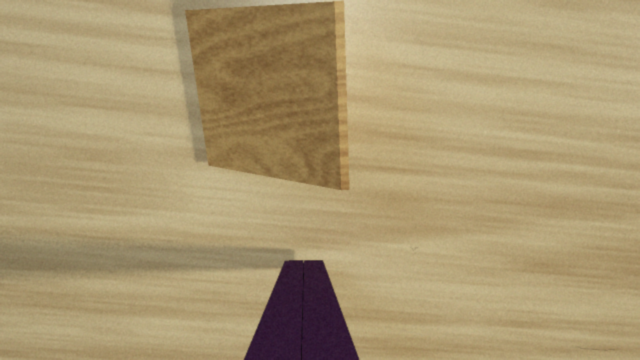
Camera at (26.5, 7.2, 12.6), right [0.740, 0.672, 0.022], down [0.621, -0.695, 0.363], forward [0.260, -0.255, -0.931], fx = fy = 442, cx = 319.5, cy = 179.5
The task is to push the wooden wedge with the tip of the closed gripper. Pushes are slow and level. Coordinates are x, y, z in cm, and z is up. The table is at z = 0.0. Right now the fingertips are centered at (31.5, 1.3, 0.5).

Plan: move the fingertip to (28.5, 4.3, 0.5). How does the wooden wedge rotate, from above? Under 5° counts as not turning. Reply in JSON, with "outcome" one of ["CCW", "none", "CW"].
{"outcome": "none"}

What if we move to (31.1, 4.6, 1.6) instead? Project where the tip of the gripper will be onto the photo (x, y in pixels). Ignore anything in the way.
(370, 202)
